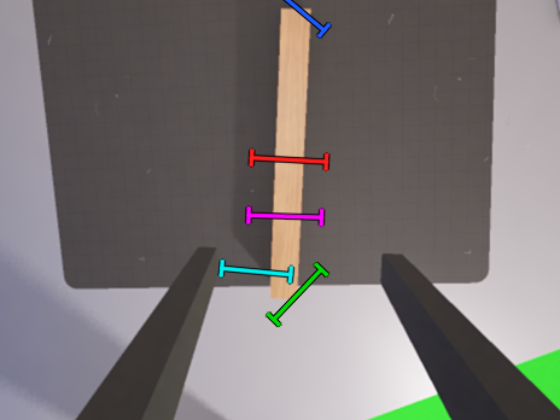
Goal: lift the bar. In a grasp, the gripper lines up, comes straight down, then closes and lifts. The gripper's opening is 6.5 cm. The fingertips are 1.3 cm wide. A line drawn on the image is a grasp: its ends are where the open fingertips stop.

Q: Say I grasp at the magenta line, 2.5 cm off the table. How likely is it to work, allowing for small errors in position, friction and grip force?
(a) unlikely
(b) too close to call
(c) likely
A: c
